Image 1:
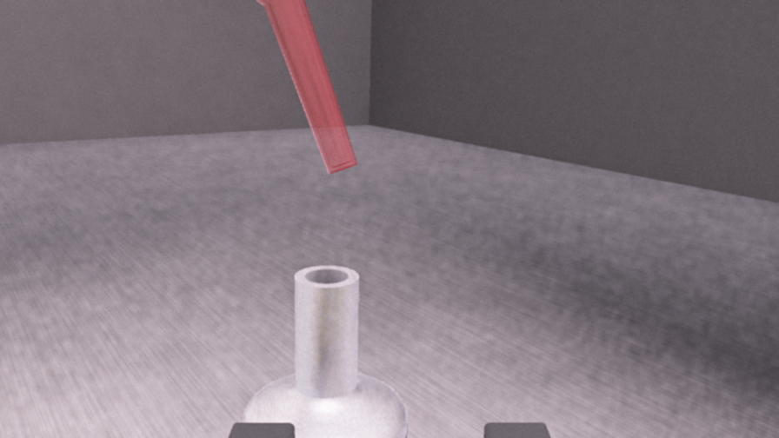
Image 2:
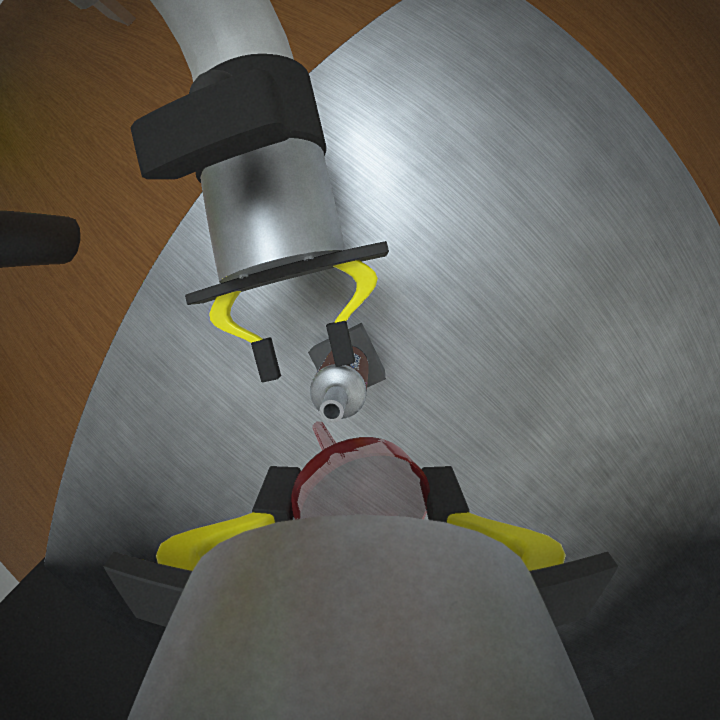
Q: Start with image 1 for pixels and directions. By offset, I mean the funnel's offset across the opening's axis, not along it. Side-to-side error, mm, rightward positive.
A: 3 mm
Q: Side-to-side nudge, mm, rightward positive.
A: -3 mm
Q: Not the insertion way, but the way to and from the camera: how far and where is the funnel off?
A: 2 mm too close to the camera
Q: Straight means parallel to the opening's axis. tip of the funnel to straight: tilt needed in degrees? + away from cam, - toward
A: +6°
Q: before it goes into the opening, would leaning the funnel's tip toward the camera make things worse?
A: yes
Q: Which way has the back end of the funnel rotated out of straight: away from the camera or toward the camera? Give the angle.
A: Away from the camera, 6°
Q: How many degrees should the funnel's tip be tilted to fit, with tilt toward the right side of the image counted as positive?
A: -20°
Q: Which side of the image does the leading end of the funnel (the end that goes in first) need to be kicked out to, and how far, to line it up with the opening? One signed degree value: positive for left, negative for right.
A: 20°
